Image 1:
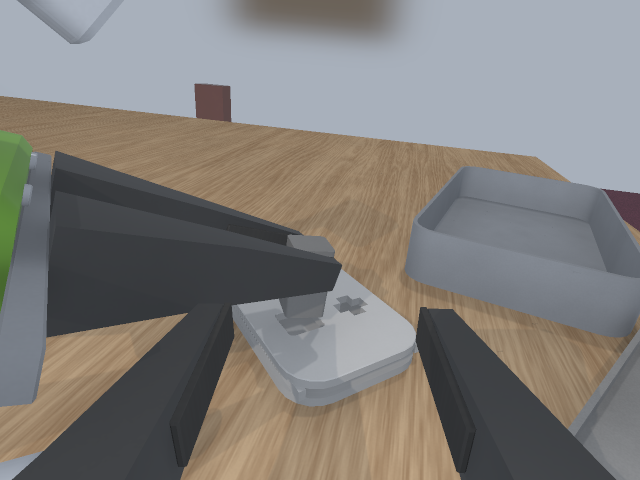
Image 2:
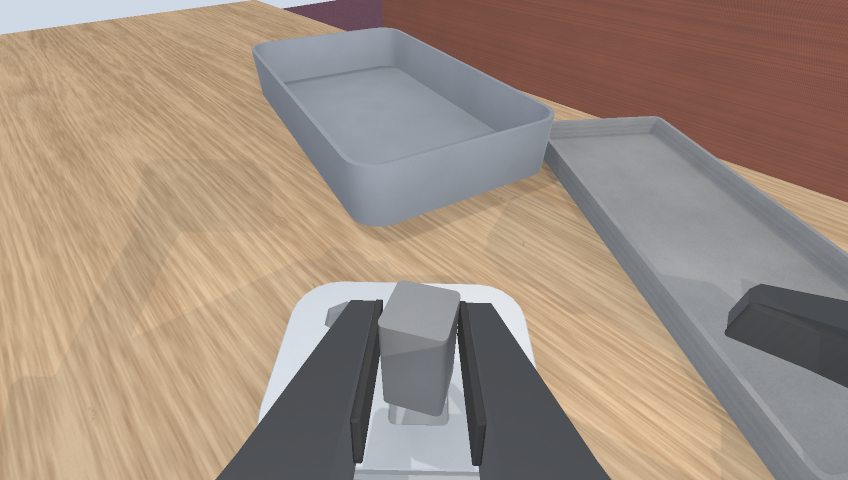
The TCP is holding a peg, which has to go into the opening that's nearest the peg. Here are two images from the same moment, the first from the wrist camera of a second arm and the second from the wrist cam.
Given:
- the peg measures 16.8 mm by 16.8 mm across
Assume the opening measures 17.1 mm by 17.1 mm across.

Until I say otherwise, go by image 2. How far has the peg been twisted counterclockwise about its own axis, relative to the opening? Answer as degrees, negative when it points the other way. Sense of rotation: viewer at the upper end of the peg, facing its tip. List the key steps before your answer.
Across its tip, its midline runs from [391, 376] to [447, 390]
Matched to the opening, that would run from [390, 382] to [448, 384]
So it's rolled about 15° clockwise
Answer: -15
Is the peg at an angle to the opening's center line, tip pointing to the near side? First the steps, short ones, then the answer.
Tip at [419, 383]
30 mm back along its center line: [420, 309]
If it were straight, that would be at [420, 320]
The difference has a component of 11.0 px to the far side
At about 3.4 px/mm, that's 11.0 / 3.4 = 3.2 mm
Its upper end leans asin(3.2 / 30) = 6° that way, so its tip points to the near side
Answer: yes
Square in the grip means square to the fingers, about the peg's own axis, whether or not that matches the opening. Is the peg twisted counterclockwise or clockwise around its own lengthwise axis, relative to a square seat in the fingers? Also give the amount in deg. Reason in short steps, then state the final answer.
Across its tip, its midline runs from [391, 376] to [447, 390]
Square in the fingers, that would run from [390, 382] to [448, 384]
So it's rolled about 15° clockwise
Answer: clockwise, 15 deg
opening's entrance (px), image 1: [299, 320]
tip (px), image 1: [300, 307]
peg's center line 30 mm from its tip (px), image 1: [310, 244]
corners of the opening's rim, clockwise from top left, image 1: [273, 314], [307, 305], [326, 325], [291, 336]
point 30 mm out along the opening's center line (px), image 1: [302, 260]
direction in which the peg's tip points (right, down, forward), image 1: [-0.17, 0.92, 0.35]
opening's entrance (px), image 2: [419, 394]
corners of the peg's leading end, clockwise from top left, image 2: [401, 353], [454, 366], [440, 418], [381, 401]
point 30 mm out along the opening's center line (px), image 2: [420, 337]
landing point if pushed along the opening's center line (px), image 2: [419, 394]
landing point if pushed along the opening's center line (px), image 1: [299, 320]
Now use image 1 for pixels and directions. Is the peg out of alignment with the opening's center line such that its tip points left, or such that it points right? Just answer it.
left
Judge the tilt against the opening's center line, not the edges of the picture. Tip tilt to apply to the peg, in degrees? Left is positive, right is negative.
-5°
